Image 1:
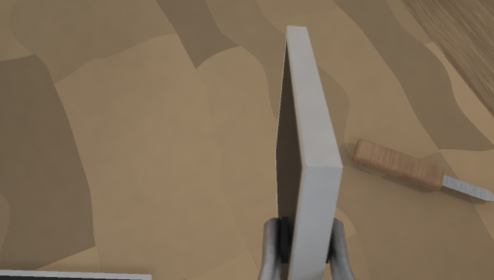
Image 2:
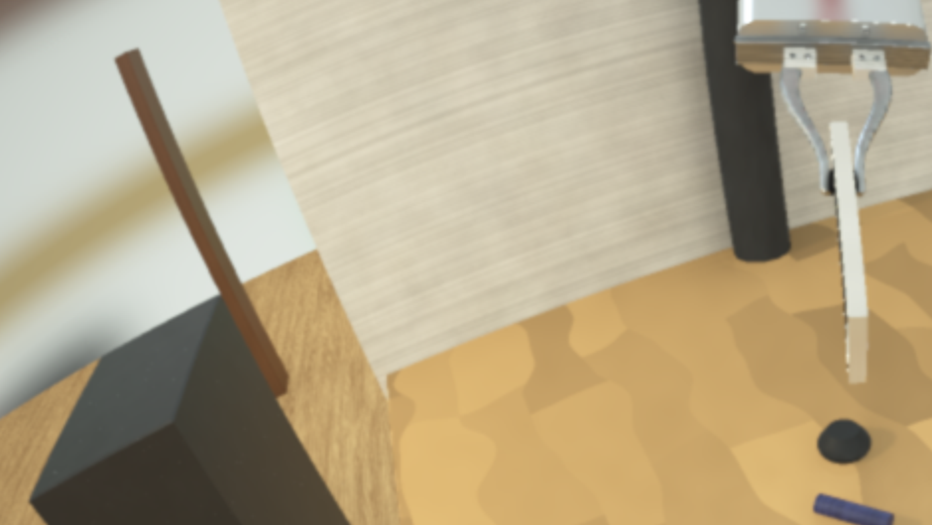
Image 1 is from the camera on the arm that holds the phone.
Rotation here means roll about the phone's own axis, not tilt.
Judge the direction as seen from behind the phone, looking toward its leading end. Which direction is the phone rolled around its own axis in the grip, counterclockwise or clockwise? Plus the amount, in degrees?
Clockwise, 5°
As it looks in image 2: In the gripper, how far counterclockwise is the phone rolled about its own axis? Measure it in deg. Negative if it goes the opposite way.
+5
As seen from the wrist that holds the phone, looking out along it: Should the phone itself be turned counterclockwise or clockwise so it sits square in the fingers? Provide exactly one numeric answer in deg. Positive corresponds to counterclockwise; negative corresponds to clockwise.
+5
